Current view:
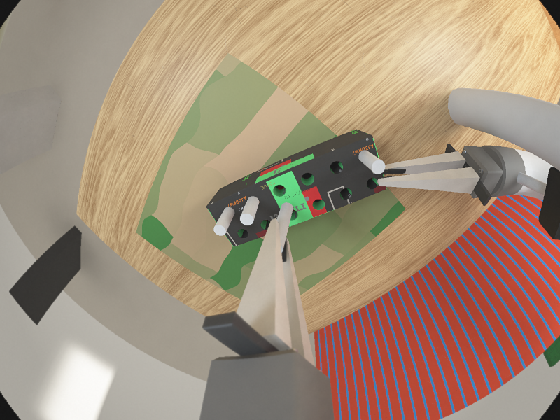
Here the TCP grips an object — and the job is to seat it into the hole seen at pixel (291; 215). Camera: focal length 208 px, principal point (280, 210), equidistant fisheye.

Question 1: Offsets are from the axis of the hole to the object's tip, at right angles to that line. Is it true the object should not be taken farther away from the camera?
No
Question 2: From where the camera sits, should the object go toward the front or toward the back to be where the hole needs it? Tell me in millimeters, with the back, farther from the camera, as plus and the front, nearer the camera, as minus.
+10.4 mm
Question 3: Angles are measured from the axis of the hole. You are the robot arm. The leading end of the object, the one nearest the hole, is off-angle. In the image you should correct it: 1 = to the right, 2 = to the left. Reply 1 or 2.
2
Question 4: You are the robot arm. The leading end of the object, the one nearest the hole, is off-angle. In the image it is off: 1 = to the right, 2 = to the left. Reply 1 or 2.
1
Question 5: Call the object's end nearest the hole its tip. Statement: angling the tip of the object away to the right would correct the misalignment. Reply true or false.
false
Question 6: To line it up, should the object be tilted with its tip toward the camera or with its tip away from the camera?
Tilt it 3° with its tip away from the camera.
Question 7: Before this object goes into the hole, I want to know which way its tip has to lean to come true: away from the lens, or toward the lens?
Away from the lens
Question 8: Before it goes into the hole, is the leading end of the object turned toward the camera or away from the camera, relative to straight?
toward
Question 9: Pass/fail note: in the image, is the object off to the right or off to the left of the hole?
Off to the left
